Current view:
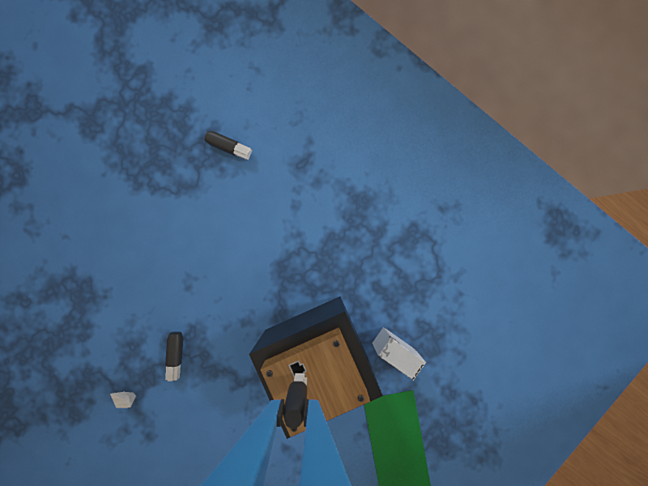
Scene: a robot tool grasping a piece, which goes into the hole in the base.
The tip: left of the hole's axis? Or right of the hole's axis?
right
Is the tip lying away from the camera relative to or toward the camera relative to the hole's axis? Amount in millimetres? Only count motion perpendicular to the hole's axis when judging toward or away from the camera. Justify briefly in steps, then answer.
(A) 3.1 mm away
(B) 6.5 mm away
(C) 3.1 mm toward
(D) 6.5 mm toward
Tip at (299, 380), hole at (297, 370)
Gap along the axis ≈ 1.5 mm
Pushed straight in, it lands at (299, 379)
Its miss has a component of 8.4 px away from the camera
Scale that way ≈ 1.29 px/mm
Offset = 8.4 / 1.29 = 6.5 mm
Final answer: B
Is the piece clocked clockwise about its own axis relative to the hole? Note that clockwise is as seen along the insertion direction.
yes
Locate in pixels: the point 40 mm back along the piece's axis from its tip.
(294, 411)
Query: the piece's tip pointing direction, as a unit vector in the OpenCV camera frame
[0.00, 0.00, 1.00]
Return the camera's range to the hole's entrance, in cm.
24.4 cm
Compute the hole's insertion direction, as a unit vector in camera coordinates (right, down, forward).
[0.00, 0.00, 1.00]
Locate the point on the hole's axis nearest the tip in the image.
(297, 371)
